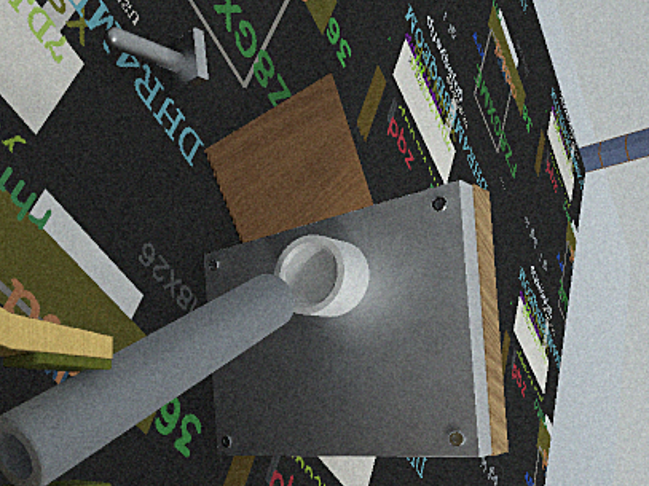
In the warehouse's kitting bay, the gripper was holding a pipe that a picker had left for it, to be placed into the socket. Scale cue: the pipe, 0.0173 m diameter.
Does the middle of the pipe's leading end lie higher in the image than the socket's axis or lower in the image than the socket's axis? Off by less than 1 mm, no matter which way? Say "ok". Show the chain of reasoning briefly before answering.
Tip at [269, 301], socket at [307, 274]
Gap along the axis ≈ 9.8 mm
Pushed straight in, it lands at [286, 302]
Its miss has a component of 30.7 px toward the bottom of the picture
Scale that way ≈ 3.22 px/mm
Offset = 30.7 / 3.22 = 9.5 mm
Final answer: Lower
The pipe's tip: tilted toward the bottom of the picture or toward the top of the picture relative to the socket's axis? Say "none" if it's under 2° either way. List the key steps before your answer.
Tip at [269, 301]
50 mm back along its center line: [175, 357]
If it were straight, that would be at [158, 288]
The difference has a component of 65.3 px toward the bottom of the picture
At about 3.85 px/mm, that's 65.3 / 3.85 = 17.0 mm
Its rear end leans asin(17.0 / 50) = 20° that way, so its tip points toward the top of the picture
Final answer: Up
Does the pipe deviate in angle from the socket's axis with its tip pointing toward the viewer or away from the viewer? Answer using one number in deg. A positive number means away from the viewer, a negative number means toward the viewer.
8
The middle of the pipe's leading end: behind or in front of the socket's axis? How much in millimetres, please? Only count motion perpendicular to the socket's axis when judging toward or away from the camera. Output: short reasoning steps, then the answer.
Tip at [269, 301], socket at [307, 274]
Gap along the axis ≈ 9.8 mm
Pushed straight in, it lands at [286, 302]
Its miss has a component of 15.3 px away from the viewer
Scale that way ≈ 2.74 px/mm
Offset = 15.3 / 2.74 = 5.6 mm
Final answer: Behind, 5.6 mm
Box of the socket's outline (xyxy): [283, 246, 333, 303]
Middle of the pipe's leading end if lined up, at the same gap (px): [290, 272]
